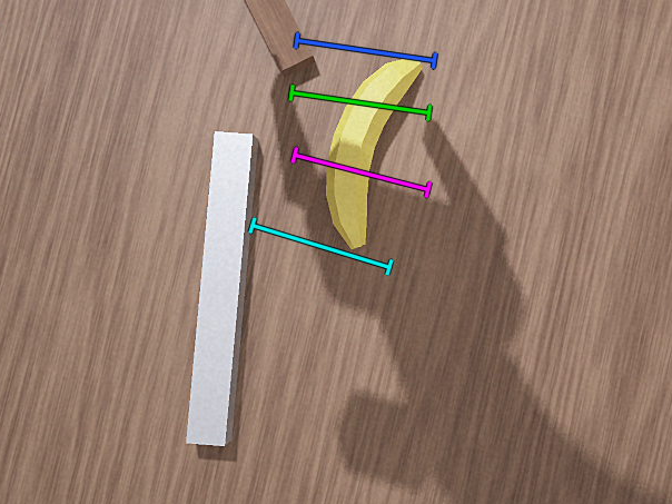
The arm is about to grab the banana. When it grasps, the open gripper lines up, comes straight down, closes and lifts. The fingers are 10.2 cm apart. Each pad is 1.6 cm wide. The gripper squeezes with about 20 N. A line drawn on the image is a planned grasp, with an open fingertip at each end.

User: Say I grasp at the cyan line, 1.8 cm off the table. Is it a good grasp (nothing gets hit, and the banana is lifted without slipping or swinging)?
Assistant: No
